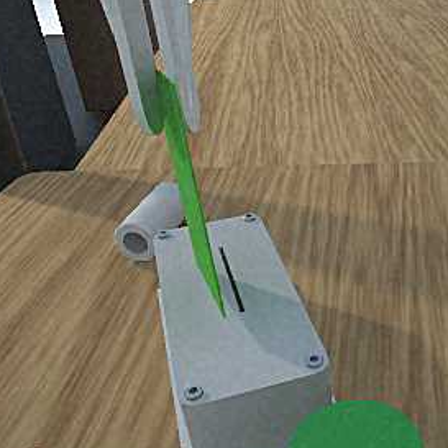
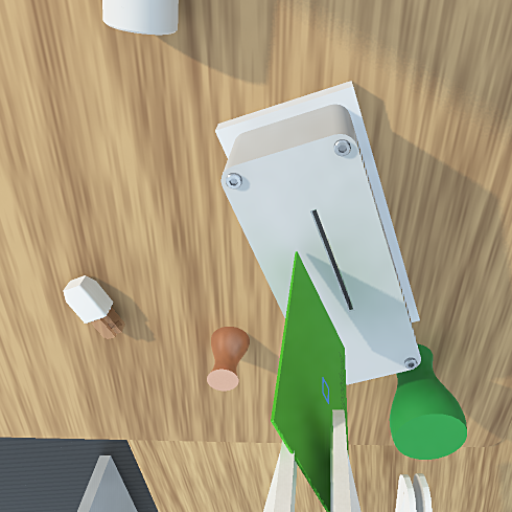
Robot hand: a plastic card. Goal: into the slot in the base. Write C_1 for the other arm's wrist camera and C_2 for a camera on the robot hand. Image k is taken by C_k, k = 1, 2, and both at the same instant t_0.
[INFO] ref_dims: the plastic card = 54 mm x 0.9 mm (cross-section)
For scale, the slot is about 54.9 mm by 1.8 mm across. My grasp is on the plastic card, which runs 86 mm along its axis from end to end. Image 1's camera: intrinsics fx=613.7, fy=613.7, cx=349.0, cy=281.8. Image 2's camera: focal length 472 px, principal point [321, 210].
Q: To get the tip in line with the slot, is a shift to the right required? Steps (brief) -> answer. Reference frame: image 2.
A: Tip at [321, 302], slot at [334, 264]
Gap along the axis ≈ 5.3 mm
Pushed straight in, it lands at [320, 294]
Its miss has a component of 14.7 px to the left
Scale that way ≈ 2.3 px/mm
Offset = 14.7 / 2.3 = 6.4 mm
Final answer: Yes
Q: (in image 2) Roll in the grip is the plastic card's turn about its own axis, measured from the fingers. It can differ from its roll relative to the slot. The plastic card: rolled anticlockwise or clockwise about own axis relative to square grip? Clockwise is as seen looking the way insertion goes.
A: Anticlockwise
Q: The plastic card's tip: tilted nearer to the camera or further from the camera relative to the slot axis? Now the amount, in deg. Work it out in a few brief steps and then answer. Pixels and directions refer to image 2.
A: Tip at [321, 302]
50 mm back along its center line: [318, 388]
If it were straight, that would be at [324, 399]
The difference has a component of 10.2 px nearer to the camera
At about 1.99 px/mm, that's 10.2 / 1.99 = 5.1 mm
Its tail end leans asin(5.1 / 50) = 6° that way, so its tip points further from the camera
Final answer: Further, 6°
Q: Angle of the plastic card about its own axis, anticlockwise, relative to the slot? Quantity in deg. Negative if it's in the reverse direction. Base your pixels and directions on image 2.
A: +5
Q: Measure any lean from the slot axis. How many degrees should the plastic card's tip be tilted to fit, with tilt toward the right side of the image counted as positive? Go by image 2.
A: -2°
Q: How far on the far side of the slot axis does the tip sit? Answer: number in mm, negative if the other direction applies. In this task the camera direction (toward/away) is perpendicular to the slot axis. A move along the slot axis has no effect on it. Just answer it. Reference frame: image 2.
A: +16.0
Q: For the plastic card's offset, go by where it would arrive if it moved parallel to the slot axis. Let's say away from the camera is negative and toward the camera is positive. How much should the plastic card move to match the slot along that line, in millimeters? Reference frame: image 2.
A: +16.0 mm
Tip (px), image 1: [209, 288]
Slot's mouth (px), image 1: [230, 276]
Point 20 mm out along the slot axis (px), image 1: [223, 237]
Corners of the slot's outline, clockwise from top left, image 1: [219, 248], [222, 247], [244, 309], [240, 310]
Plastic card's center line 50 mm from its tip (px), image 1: [183, 172]
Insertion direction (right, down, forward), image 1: [0.05, 0.83, 0.56]
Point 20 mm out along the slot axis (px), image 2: [336, 294]
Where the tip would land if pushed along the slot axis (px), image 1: [212, 298]
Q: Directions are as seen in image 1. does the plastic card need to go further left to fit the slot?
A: no
